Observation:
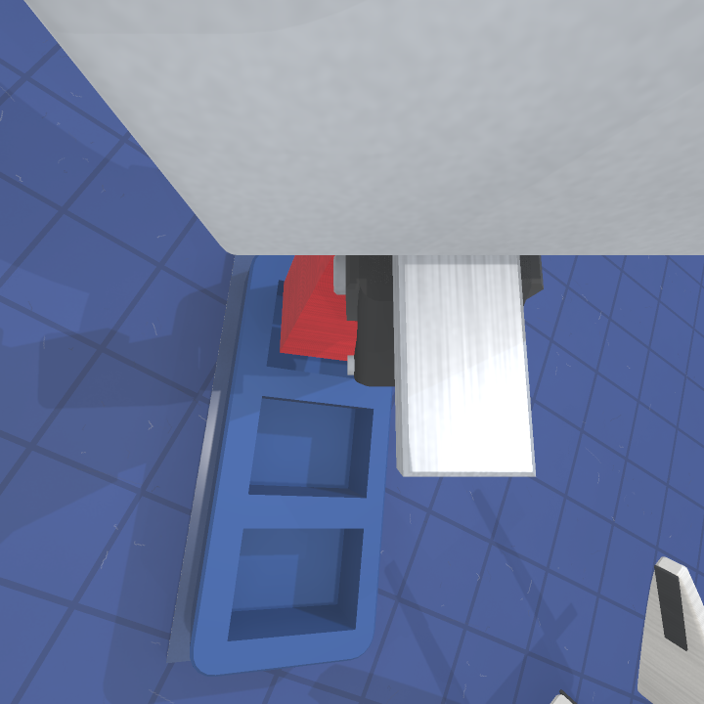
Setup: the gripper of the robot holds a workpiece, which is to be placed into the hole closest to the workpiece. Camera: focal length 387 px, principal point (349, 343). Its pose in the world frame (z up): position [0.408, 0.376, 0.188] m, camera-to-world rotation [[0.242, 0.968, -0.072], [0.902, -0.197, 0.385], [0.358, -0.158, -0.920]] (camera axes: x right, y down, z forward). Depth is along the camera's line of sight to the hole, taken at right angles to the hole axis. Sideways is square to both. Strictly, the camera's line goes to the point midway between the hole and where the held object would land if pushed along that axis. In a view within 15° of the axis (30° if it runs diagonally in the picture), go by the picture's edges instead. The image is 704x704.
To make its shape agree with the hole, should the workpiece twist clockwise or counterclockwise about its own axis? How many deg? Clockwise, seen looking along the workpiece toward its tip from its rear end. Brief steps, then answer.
Across its tip, its midline runs from (283, 317) to (377, 331)
Matched to the hole, that would run from (283, 315) to (378, 333)
So it's rolled about 2° counterclockwise
=> 2° clockwise
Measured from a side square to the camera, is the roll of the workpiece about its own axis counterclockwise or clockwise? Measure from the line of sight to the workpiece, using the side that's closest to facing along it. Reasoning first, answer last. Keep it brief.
Across its tip, its midline runs from (283, 317) to (377, 331)
Square to the camera, that would run from (291, 294) to (372, 354)
So it's rolled about 32° counterclockwise
=> Counterclockwise
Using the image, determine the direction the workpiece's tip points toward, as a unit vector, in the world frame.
[0.23, -0.07, -0.97]
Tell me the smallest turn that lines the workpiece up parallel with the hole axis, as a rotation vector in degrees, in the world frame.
[4, 13, 0]
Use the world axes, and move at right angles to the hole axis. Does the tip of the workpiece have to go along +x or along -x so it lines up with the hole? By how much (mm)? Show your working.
Move down in the image ≈ 1.8 mm, along [0.94, 0.33, 0.00]
Move farther from the camera ≈ -1.7 mm, along [-0.33, 0.94, 0.00]
x: 1.8 × 0.94 + -1.7 × -0.33 = 2.3 mm
=> 2.3 mm +x
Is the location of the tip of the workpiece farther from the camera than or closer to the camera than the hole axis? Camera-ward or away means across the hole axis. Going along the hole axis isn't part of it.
Farther
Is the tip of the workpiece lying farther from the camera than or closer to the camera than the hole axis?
Farther
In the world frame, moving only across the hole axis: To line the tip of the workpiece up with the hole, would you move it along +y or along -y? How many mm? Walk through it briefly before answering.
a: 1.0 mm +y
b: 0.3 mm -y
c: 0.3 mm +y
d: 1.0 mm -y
Move down in the image ≈ 1.8 mm, along [0.94, 0.33, 0.00]
Move farther from the camera ≈ -1.7 mm, along [-0.33, 0.94, 0.00]
y: 1.8 × 0.33 + -1.7 × 0.94 = -1.0 mm
=> d
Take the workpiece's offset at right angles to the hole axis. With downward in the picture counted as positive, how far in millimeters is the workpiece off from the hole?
-1.8 mm
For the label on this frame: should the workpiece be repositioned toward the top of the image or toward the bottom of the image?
Bottom
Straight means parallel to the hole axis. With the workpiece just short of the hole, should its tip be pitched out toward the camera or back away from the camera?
Back away from the camera
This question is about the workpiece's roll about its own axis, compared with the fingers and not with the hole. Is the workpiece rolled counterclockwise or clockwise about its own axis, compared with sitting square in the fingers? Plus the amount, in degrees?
5° clockwise
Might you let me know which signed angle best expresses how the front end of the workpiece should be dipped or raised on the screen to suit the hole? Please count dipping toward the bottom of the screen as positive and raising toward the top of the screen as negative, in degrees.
-11°
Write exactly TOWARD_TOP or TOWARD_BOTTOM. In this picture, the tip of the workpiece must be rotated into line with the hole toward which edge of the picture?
TOWARD_TOP
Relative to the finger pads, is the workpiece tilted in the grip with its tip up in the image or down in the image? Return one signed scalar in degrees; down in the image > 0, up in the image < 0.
+14
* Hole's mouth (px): (328, 332)
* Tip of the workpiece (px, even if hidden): (332, 324)
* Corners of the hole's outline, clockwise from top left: (278, 279), (382, 302), (375, 381), (266, 366)
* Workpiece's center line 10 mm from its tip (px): (340, 314)
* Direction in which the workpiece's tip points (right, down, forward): [-0.36, 0.39, 0.85]
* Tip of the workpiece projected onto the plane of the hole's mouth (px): (329, 326)
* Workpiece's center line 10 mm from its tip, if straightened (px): (340, 319)
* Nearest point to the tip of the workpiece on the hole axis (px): (331, 330)
